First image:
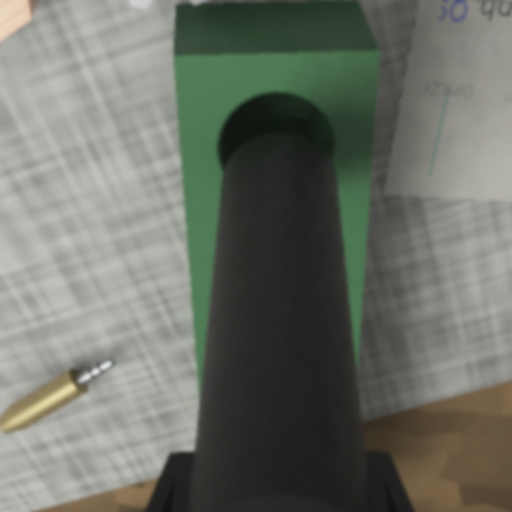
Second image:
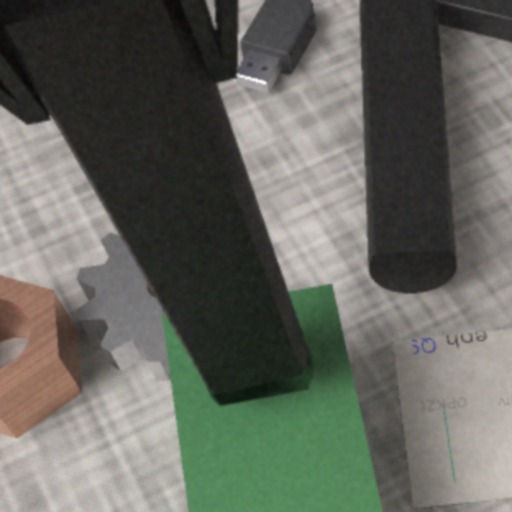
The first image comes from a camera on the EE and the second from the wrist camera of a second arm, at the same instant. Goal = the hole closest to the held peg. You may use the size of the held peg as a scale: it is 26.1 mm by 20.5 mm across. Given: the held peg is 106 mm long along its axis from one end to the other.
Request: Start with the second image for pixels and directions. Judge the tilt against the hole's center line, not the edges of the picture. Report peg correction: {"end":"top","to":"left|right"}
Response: {"end":"top","to":"right"}
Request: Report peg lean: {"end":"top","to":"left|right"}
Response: {"end":"top","to":"left"}
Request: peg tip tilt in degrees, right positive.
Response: 4
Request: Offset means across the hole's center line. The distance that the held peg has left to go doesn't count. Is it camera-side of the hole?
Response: Yes.
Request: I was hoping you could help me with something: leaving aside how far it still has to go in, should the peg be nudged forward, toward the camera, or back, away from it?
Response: back
